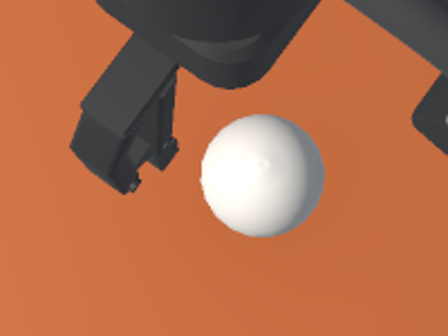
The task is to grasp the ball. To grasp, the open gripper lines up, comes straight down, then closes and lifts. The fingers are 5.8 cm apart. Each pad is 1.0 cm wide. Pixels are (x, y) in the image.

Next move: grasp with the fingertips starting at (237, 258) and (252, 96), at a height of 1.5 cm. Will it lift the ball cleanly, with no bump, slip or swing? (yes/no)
yes
